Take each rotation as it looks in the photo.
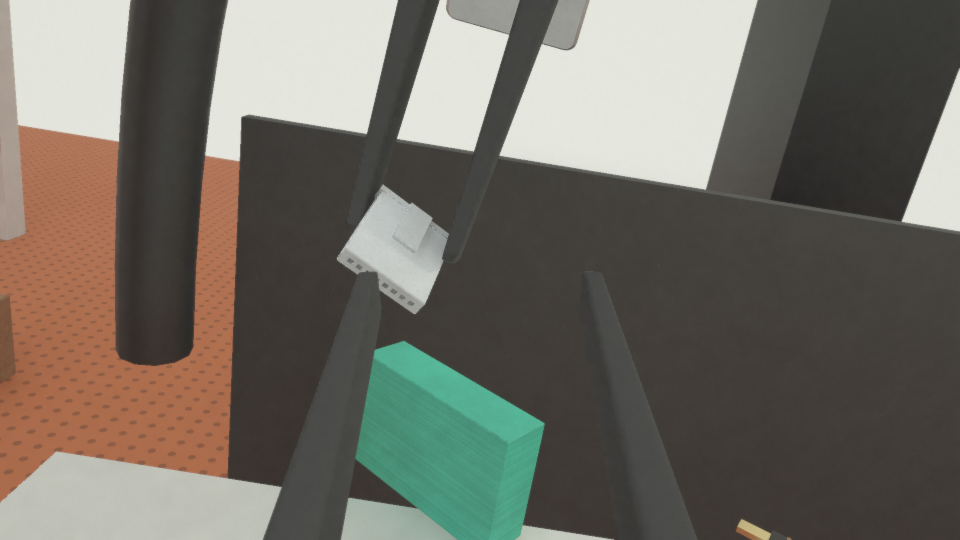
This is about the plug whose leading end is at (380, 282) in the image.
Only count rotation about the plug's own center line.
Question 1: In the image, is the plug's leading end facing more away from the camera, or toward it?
toward
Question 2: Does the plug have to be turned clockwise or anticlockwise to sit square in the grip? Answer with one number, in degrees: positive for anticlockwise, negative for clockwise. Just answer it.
25
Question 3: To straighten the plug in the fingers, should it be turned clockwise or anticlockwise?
anticlockwise
